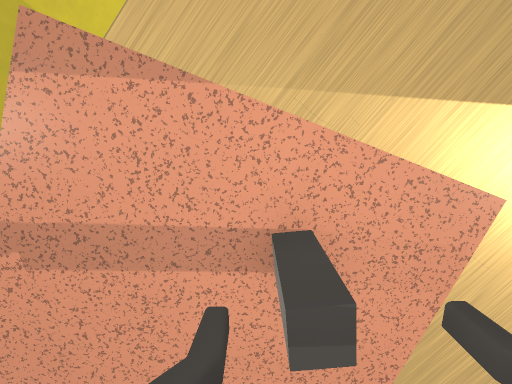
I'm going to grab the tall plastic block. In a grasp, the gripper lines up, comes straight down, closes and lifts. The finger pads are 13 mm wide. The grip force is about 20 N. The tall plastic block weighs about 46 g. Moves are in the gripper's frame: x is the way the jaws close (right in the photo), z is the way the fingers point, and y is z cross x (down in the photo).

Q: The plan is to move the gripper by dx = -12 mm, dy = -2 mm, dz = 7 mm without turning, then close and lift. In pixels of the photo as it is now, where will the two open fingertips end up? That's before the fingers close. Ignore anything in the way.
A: (201, 304) and (404, 300)

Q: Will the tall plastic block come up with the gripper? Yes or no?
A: Yes
